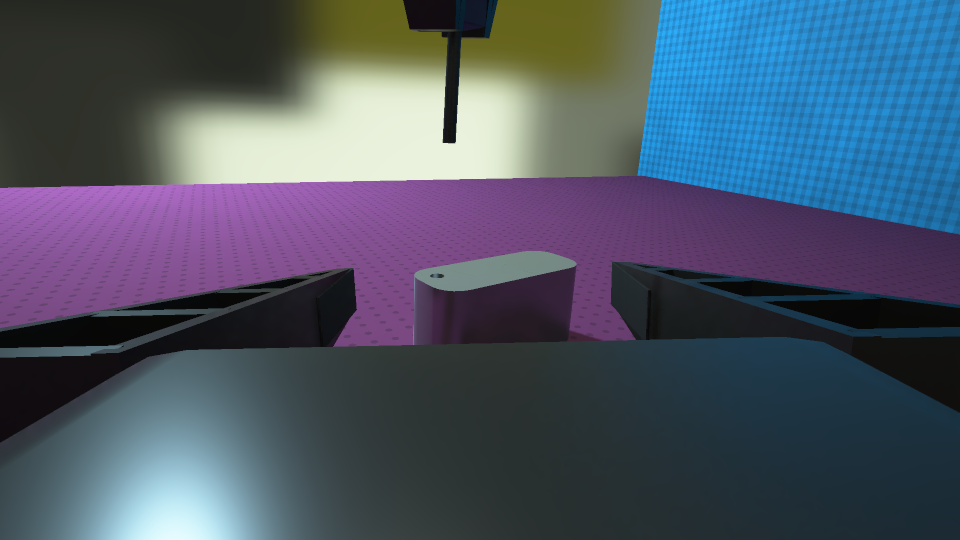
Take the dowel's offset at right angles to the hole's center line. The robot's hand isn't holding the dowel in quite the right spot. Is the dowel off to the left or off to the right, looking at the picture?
It's off to the right.
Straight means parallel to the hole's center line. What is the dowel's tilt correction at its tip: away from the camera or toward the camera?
The tip needs 3° away from the camera.
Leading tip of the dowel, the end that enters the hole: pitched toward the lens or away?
Toward the lens
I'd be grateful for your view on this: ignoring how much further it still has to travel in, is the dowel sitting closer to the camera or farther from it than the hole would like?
farther
